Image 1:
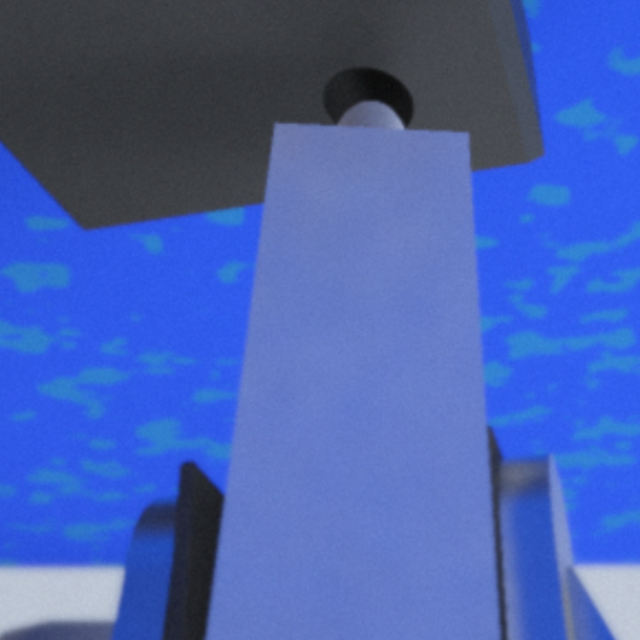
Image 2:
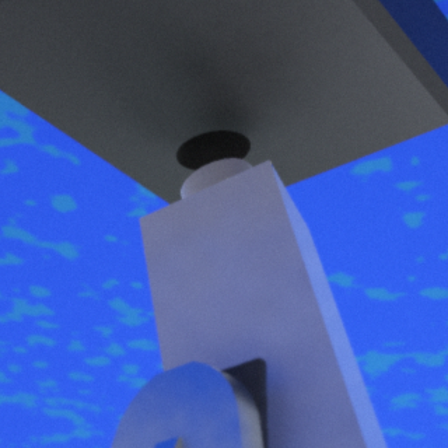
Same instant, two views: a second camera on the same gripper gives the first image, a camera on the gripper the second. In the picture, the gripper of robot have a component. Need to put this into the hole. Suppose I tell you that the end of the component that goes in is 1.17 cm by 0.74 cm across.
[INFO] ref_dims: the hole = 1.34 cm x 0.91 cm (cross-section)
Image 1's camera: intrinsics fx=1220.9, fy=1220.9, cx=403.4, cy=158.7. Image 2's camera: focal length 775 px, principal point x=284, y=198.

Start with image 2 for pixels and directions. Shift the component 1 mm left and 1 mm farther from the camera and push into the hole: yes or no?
No. Swing the component's tail end 14° left and 12° farther from the camera, pivoting on its leading end. Twist it 16° counterclockwise, as seen from its tail end. Then make that move, and guide it straight in.
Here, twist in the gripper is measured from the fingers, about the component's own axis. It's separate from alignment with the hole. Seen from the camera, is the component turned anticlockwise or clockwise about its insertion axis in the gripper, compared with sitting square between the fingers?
Clockwise
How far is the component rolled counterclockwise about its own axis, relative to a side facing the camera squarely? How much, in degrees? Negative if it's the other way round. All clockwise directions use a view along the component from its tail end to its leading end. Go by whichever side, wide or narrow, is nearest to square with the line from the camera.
14
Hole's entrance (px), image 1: x=369, y=104
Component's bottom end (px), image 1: x=369, y=145
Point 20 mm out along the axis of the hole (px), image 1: x=375, y=279
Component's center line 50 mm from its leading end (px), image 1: x=352, y=610
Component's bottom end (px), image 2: x=216, y=179
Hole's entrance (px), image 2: x=213, y=151
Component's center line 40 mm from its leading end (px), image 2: x=277, y=410
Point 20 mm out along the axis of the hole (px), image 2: x=201, y=262
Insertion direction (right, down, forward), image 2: [0.03, -0.83, 0.56]
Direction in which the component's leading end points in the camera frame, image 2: [-0.24, -0.70, 0.67]
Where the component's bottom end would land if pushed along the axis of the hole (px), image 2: x=218, y=149
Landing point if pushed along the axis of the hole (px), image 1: x=367, y=98
